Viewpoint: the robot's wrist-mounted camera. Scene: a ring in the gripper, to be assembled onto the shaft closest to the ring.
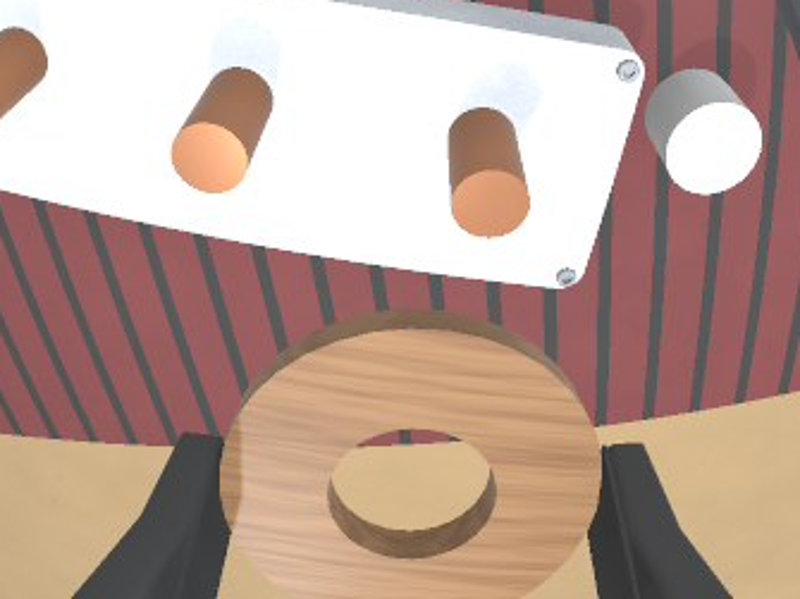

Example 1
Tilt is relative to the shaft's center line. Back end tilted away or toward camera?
toward
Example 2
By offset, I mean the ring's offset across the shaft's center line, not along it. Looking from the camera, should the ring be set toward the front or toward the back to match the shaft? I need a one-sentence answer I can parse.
It should be set toward the back.
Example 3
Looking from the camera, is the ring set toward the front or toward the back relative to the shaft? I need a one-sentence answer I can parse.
It is set toward the front.
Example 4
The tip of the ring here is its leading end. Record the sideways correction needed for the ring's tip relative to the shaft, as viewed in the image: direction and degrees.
Right, 4°
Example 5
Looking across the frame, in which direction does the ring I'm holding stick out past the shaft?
To the left.
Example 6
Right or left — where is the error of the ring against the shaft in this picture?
Left
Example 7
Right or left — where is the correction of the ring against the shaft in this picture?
Right
